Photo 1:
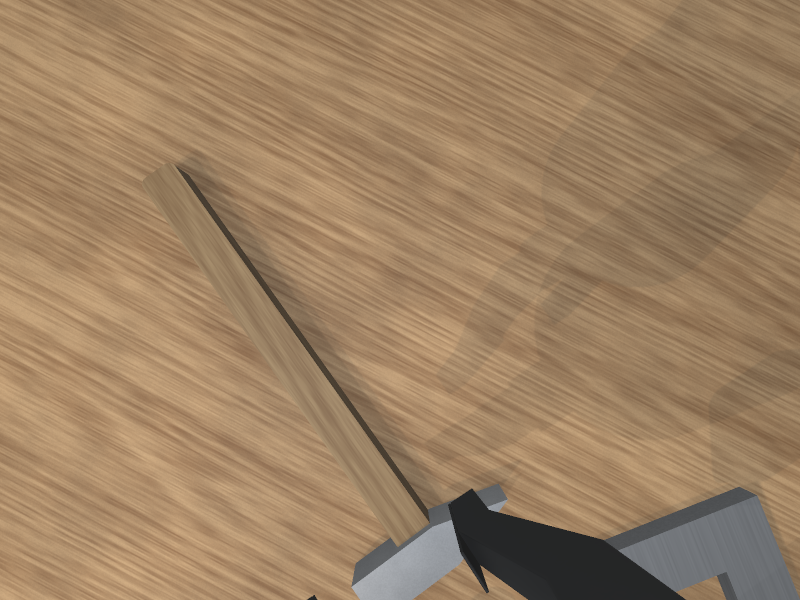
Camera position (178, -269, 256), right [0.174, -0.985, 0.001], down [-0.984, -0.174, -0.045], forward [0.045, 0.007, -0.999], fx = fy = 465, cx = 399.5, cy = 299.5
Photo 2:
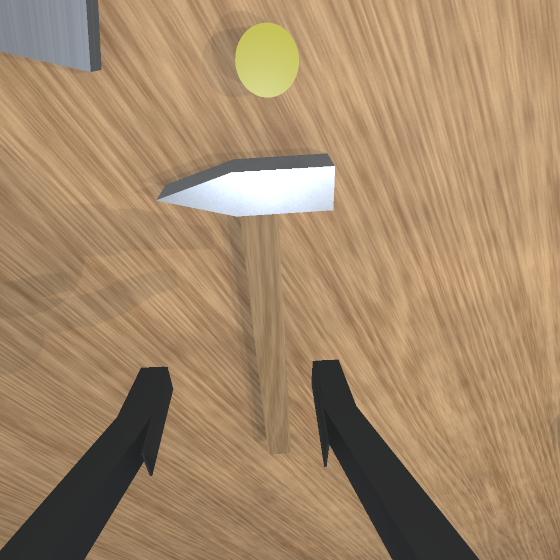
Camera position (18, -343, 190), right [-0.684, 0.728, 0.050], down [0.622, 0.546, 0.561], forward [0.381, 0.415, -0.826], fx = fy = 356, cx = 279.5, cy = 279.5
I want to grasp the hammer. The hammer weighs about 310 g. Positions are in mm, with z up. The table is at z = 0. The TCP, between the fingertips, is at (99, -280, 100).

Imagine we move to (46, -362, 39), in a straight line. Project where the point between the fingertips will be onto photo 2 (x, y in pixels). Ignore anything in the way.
(167, 66)

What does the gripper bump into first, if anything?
Nothing

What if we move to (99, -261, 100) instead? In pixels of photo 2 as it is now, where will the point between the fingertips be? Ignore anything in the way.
(279, 396)

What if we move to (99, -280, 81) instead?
(243, 338)

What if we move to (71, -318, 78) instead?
(211, 234)

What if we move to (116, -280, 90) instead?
(216, 377)

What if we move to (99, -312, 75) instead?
(180, 287)

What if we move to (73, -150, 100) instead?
(479, 462)

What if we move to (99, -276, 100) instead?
(250, 379)

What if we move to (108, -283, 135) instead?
(208, 475)
